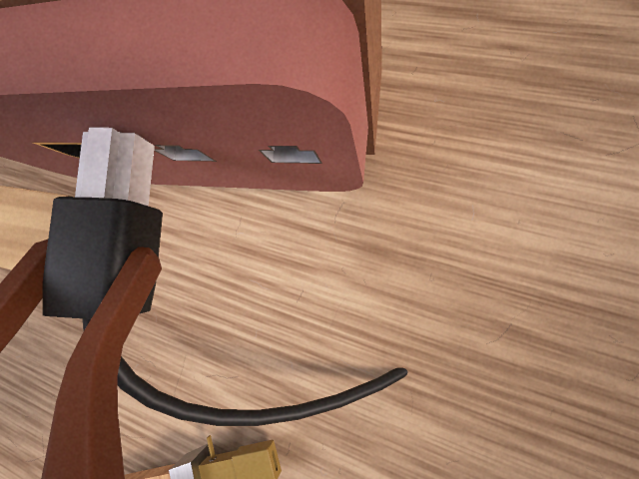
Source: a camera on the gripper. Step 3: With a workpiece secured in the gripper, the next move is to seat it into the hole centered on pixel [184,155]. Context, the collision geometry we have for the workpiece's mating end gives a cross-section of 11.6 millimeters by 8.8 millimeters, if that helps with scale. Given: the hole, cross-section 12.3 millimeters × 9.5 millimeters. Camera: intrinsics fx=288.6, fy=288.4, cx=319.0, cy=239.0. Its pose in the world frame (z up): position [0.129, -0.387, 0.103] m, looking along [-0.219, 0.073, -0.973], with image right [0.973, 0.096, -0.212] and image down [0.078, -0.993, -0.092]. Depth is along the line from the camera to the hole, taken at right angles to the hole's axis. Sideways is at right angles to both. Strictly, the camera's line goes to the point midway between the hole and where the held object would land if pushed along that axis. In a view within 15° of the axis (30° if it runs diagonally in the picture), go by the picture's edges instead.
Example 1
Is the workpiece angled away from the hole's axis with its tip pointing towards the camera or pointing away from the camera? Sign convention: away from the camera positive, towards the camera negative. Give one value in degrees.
1.9
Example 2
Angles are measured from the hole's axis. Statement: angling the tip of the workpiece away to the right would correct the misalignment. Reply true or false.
true
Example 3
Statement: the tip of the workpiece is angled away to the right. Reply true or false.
false
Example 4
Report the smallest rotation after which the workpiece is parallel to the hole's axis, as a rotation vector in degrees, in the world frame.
[0, 0, -3]
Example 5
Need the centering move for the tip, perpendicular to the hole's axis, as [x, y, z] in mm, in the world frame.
[8.2, 0.0, -10.8]
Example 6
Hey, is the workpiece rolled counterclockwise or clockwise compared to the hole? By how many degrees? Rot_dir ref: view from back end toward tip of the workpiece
clockwise, 9.0°
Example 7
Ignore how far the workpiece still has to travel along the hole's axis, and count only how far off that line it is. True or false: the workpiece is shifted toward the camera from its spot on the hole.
True
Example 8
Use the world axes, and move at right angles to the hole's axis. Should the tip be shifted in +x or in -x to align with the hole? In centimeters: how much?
+x, 0.82 cm
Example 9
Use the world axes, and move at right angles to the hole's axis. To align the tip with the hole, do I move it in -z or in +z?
-z
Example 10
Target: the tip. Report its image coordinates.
x=120, y=138
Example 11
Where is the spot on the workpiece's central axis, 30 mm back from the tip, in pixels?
x=105, y=272
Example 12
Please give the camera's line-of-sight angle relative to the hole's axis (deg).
73.8°
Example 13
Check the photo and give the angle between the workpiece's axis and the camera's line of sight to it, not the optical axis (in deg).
71.7°
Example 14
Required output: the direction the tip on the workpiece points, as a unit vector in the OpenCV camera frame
[0.05, -1.00, 0.08]
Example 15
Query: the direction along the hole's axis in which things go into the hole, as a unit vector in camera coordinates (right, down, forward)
[0.10, -0.99, 0.07]
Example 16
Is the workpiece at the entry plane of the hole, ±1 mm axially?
yes
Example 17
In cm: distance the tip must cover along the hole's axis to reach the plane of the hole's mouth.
0.04 cm
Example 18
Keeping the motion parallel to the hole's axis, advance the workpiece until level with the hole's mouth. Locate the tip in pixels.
x=120, y=136
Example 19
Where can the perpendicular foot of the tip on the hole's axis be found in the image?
x=184, y=156
